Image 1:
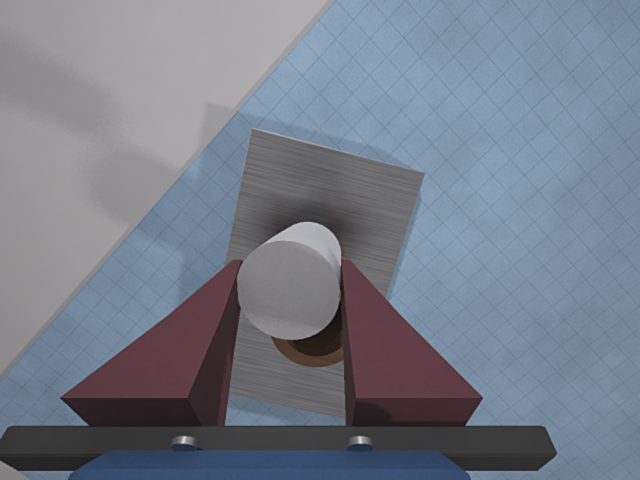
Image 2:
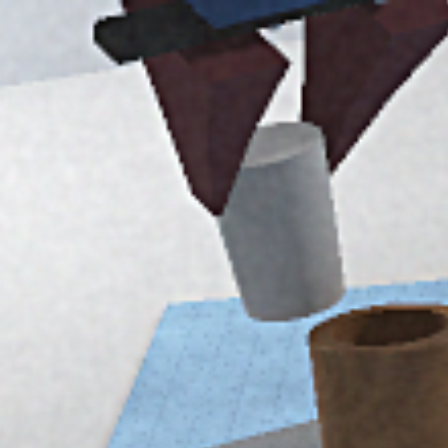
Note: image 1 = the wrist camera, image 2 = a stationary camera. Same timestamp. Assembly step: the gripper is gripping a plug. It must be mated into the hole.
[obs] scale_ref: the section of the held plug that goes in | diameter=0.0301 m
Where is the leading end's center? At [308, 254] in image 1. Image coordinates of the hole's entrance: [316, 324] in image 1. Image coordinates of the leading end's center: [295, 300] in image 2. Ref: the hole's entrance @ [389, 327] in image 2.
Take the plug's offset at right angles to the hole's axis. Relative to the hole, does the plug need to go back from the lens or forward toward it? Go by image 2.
Forward toward the lens, 23.5 mm.
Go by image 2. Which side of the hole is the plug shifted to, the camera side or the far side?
The far side, 23.5 mm.
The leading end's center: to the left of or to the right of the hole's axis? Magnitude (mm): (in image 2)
Left, 23.6 mm
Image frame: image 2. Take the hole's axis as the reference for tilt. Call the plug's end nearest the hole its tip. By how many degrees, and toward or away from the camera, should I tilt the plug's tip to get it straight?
5 degrees, toward the camera.
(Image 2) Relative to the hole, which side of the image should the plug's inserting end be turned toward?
Left
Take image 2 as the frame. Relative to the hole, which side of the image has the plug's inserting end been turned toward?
Right
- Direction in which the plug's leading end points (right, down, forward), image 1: [0.12, -0.24, 0.96]
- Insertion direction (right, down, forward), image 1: [0.00, -0.22, 0.97]
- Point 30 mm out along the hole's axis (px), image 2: [376, 206]
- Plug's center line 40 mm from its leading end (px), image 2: [261, 148]
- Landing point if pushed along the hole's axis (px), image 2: [296, 311]
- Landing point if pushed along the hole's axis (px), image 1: [308, 252]
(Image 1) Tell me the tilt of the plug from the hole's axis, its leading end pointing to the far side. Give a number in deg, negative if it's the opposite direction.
-1
